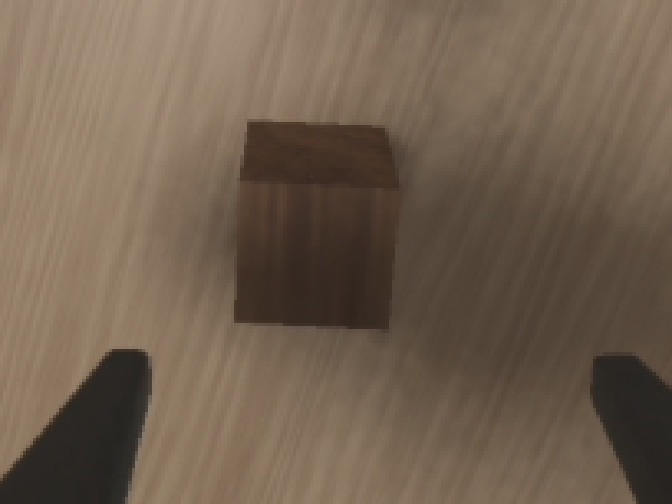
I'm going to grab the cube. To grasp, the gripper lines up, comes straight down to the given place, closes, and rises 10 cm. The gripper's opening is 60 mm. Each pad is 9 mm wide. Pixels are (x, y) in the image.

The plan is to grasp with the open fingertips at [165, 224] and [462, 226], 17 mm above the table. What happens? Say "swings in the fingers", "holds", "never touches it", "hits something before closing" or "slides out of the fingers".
holds
